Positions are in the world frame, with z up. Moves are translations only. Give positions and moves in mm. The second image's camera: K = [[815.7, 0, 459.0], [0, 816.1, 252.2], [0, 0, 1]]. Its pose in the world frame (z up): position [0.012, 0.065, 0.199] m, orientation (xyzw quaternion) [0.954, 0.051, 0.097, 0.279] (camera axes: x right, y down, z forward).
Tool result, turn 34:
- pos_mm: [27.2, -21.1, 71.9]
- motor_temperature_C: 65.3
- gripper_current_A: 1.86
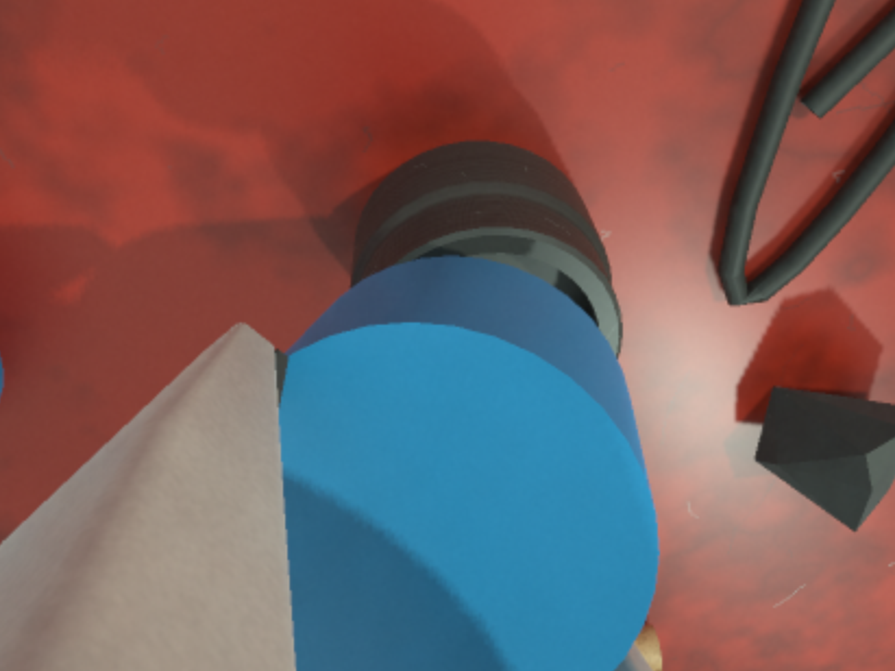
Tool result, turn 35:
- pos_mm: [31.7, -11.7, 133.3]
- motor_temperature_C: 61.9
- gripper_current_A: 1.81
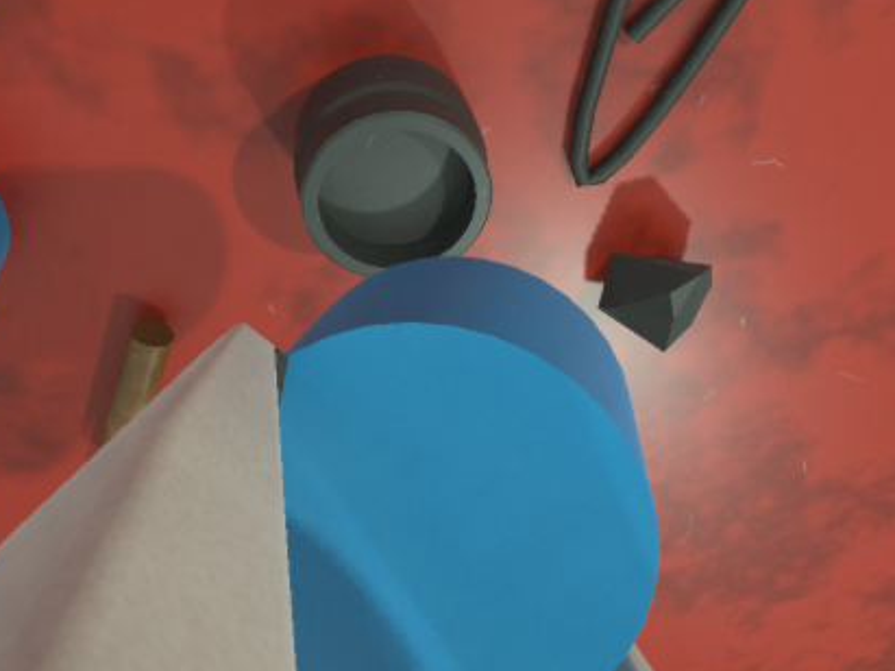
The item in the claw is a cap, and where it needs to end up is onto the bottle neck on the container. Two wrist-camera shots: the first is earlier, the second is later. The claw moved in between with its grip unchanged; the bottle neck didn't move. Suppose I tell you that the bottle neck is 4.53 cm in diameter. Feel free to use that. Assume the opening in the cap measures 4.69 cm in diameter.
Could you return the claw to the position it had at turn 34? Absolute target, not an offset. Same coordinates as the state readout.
[27.2, -21.1, 71.9]
